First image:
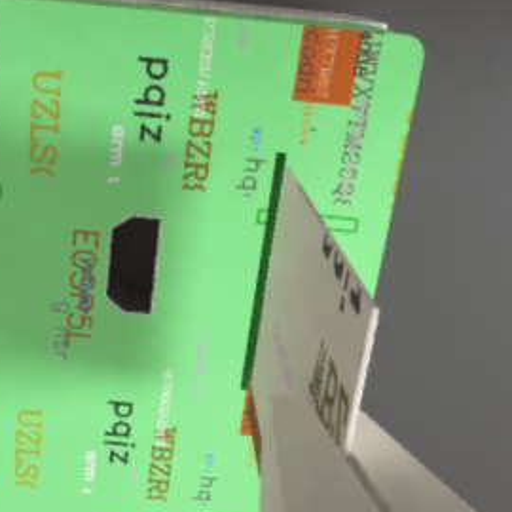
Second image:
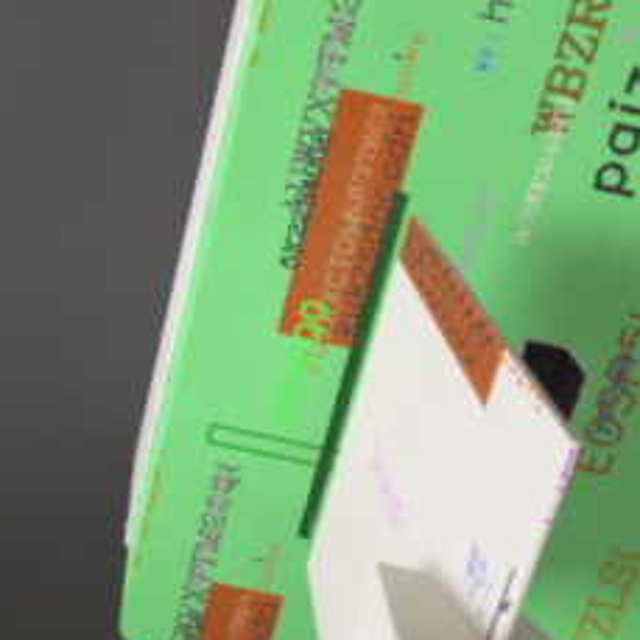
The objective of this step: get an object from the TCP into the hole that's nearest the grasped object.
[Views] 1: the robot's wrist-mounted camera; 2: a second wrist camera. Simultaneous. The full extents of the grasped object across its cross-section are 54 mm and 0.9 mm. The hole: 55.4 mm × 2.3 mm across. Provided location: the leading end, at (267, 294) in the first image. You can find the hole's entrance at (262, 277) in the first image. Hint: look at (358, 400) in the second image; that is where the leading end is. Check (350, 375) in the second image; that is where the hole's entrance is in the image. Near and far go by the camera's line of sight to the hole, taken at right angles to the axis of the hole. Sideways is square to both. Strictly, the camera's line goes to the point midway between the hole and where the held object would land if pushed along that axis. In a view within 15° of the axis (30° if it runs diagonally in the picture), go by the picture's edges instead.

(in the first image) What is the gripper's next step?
It's lined up and straight, so slide it straight in.
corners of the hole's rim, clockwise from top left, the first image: (276, 152), (286, 153), (249, 390), (239, 389)
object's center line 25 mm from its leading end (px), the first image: (280, 337)
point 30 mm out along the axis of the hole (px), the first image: (277, 325)
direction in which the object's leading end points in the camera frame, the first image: [0.05, -0.40, 0.92]
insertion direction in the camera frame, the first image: [0.04, -0.40, 0.91]
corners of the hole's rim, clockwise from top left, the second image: (394, 191), (410, 194), (310, 539), (296, 536)
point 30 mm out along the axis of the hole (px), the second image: (372, 445)
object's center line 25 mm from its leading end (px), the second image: (380, 466)
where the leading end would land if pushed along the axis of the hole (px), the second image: (350, 375)
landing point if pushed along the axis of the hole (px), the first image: (261, 277)
